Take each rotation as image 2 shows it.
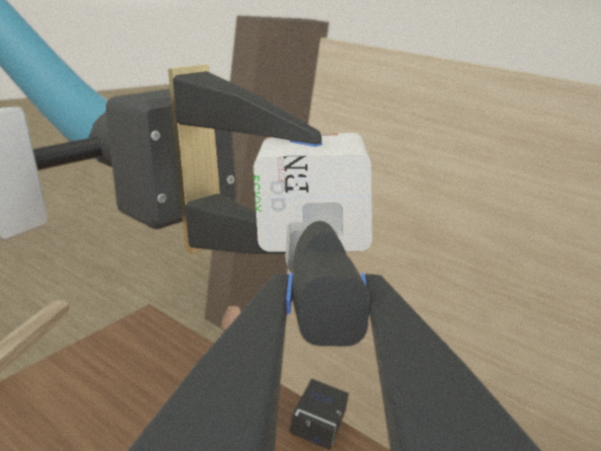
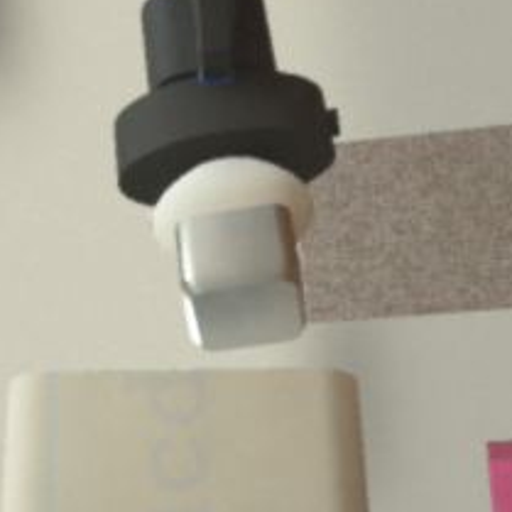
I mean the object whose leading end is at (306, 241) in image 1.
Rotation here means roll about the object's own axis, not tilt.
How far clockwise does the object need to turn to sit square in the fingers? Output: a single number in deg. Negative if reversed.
5
